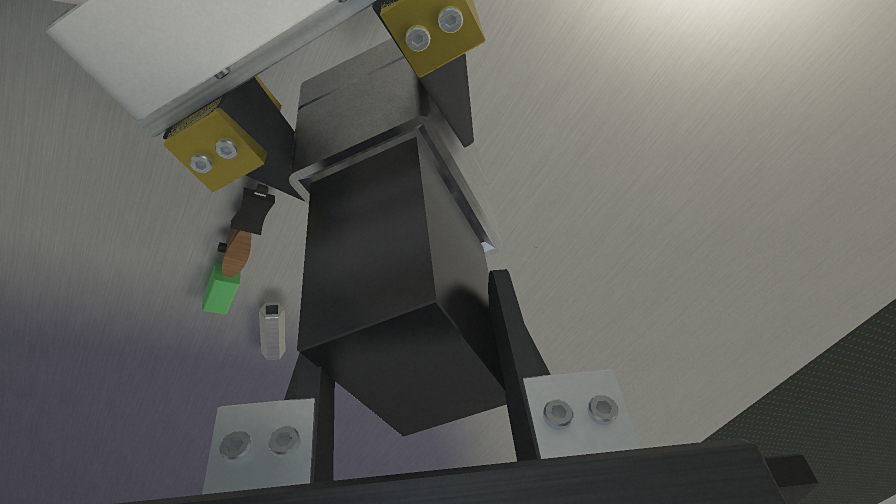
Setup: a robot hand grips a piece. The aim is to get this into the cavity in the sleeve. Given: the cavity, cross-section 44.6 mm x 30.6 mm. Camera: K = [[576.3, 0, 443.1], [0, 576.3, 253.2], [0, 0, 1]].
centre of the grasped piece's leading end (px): (403, 216)
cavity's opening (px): (404, 216)
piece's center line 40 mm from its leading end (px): (414, 343)
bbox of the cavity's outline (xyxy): [309, 133, 486, 282]
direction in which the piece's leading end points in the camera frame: [-0.10, -0.72, 0.68]
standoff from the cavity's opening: 3.8 mm
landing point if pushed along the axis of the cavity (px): (402, 207)
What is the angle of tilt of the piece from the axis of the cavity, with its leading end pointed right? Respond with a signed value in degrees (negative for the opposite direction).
0
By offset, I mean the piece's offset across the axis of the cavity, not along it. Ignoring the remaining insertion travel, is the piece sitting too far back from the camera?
No.
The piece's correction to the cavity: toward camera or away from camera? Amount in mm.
Away from camera, 3.6 mm.
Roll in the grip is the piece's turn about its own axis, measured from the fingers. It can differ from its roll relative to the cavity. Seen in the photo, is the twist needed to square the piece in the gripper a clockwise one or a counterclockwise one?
It's a clockwise twist.
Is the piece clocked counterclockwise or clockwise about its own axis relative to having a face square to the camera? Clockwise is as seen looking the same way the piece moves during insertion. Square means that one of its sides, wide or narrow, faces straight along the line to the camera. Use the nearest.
counterclockwise
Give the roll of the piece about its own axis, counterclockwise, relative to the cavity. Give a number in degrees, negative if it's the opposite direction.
0
